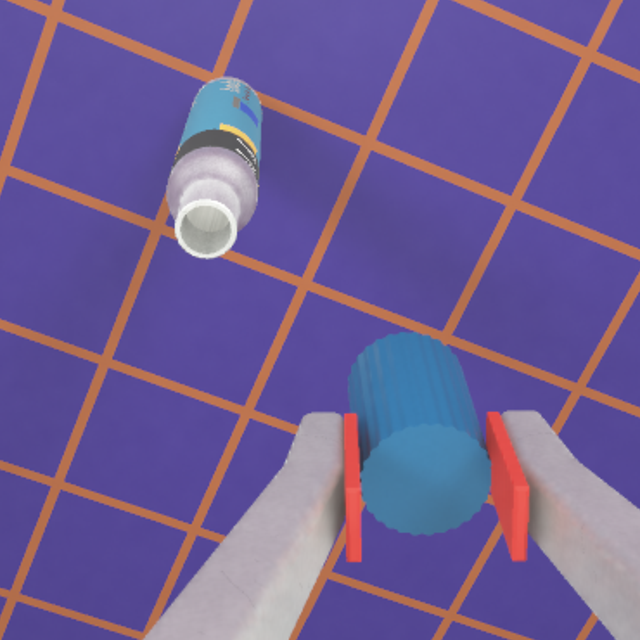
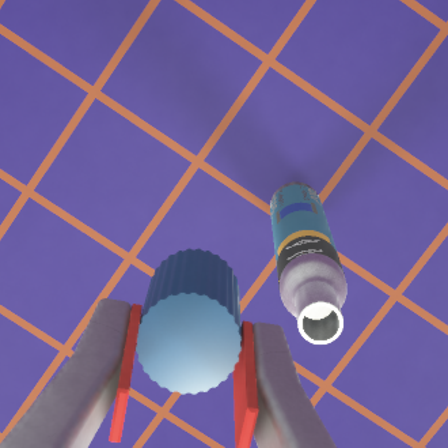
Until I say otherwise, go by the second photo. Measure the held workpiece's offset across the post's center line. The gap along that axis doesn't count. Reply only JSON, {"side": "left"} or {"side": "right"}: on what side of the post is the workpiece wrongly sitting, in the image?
{"side": "left"}

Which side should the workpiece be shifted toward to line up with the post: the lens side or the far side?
the far side

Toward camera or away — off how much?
23.2 mm toward the camera.

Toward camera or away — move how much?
23.2 mm away from the camera.

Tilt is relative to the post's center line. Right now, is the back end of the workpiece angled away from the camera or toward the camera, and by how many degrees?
Toward the camera, 3 degrees
